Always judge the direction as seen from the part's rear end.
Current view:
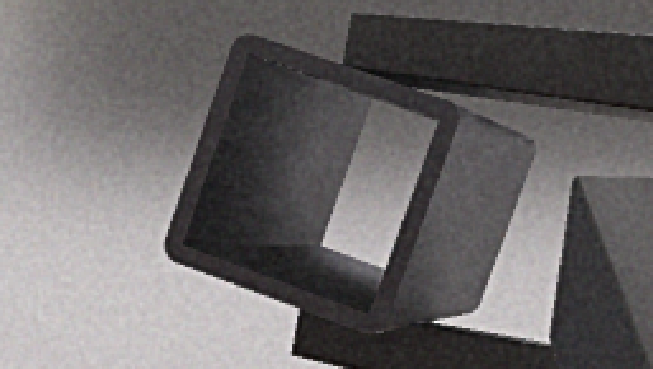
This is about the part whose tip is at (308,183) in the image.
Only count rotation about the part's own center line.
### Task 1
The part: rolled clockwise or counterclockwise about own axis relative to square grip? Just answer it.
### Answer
counterclockwise

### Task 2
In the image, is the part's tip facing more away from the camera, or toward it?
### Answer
toward
